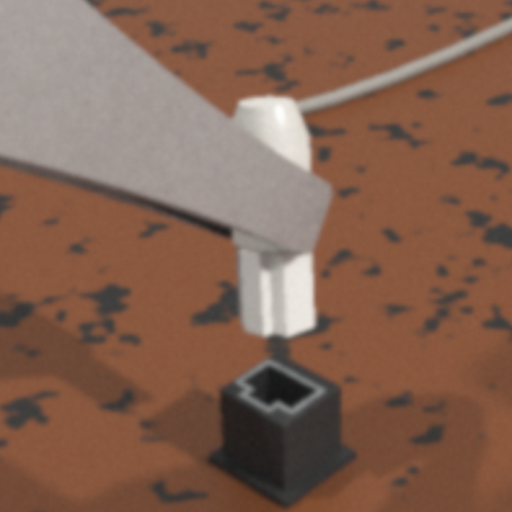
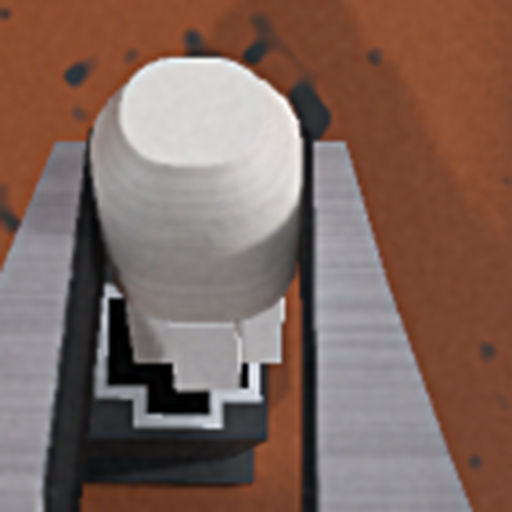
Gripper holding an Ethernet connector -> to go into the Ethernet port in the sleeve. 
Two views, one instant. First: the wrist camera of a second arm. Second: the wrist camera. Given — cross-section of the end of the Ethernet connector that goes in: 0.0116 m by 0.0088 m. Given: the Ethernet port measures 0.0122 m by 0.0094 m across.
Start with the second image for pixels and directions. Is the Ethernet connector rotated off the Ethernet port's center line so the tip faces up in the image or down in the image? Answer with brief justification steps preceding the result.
Tip at (209, 322)
30 mm back along its center line: (197, 168)
If it were straight, that would be at (293, 254)
The difference has a component of 85.8 px up in the image
At about 14.72 px/mm, that's 85.8 / 14.72 = 5.8 mm
Its rear end leans asin(5.8 / 30) = 11° that way, so its tip points down in the image
=> down
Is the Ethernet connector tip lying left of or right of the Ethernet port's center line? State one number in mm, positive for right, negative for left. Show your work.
Tip at (209, 322), Ethernet port at (178, 343)
Gap along the axis ≈ 13.6 mm
Pushed straight in, it lands at (178, 346)
Its miss has a component of 0.2 px left
Scale that way ≈ 11.62 px/mm
Offset = 0.2 / 11.62 = 0.0 mm
=> 0.0
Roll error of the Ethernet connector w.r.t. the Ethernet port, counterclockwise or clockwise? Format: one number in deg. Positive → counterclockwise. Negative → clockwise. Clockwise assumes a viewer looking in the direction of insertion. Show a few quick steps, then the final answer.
Across its tip, its midline runs from (136, 322) to (282, 322)
Matched to the Ethernet port, that would run from (136, 324) to (282, 319)
So it's rolled about 2° clockwise
=> -2
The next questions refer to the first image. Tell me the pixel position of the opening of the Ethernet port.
(279, 386)
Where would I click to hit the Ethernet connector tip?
(277, 326)
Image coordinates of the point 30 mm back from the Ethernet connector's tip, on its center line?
(268, 157)
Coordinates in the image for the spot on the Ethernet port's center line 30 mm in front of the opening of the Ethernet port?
(276, 246)
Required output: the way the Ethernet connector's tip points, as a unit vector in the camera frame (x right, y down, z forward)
[0.09, 0.92, 0.37]
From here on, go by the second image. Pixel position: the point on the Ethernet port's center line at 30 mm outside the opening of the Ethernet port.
(252, 283)
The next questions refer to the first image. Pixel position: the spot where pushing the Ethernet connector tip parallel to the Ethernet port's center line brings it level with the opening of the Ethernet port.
(278, 387)
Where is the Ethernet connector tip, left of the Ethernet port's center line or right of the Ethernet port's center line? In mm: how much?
left, 0.2 mm
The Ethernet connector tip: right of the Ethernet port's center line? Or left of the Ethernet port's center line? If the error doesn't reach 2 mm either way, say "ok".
ok
